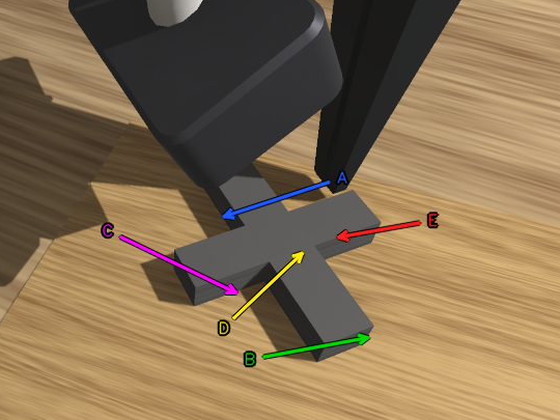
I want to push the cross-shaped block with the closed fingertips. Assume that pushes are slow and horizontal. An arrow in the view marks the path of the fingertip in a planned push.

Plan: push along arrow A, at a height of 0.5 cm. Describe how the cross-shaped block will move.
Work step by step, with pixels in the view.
The push goes from [328, 182] to [224, 216].
In the view, it goes mostly left.
The center of mass is at [276, 246].
The push's line passes above the center of mass.
Pushing left, above the center of mass, turns it counterclockwise.
Answer: It slides, and turns counterclockwise by about 25° (seen from above).
